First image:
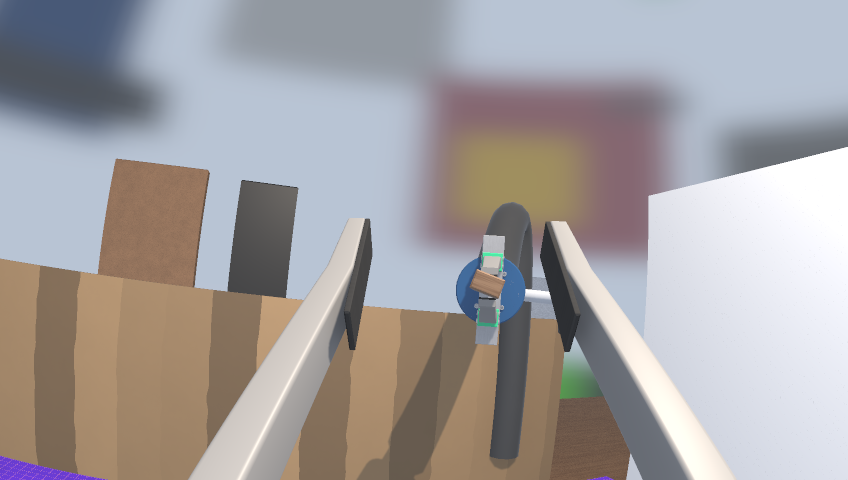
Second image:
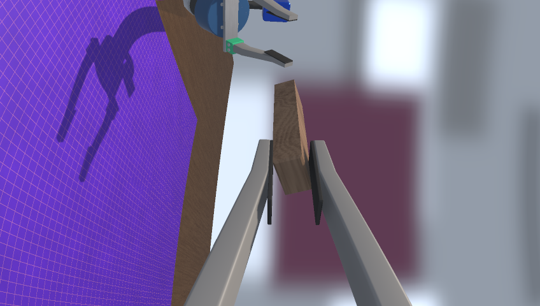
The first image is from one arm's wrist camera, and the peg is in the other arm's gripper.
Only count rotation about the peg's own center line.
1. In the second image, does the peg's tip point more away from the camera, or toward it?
away
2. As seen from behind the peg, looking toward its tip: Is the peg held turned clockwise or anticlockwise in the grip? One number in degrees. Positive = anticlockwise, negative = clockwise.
18
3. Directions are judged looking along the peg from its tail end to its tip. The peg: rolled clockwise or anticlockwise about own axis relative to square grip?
anticlockwise
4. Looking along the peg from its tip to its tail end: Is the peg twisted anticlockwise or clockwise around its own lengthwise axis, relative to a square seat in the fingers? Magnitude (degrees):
18° clockwise
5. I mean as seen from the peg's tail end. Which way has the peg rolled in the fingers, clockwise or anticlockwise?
anticlockwise
